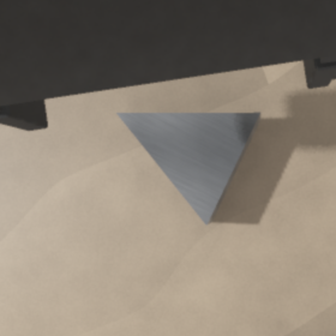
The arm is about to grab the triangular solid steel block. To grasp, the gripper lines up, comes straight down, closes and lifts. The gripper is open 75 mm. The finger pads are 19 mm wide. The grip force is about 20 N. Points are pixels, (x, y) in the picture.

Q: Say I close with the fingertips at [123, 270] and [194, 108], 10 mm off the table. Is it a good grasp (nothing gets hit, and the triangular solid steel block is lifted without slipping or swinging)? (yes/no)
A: no
